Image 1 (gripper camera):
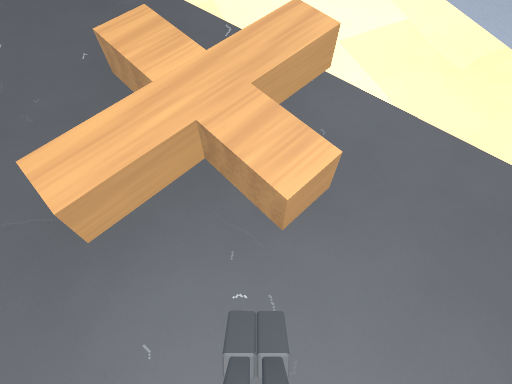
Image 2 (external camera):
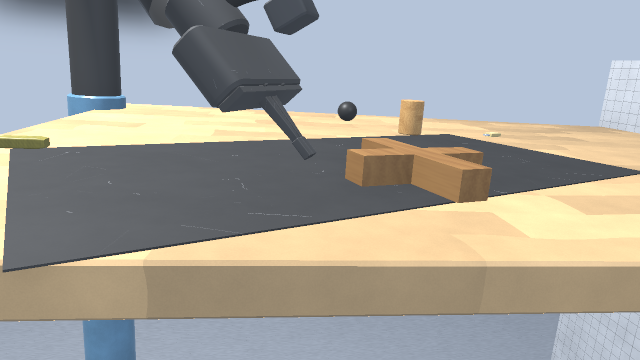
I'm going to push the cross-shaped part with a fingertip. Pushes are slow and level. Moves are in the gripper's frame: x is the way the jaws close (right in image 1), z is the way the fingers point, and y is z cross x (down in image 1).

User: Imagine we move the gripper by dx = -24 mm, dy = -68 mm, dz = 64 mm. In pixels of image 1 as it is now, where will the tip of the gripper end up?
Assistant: (199, 89)

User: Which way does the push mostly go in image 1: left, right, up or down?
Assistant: up

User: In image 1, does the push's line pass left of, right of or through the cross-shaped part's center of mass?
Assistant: Through it

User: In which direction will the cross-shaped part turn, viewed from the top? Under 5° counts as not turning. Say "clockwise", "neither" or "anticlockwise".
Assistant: neither
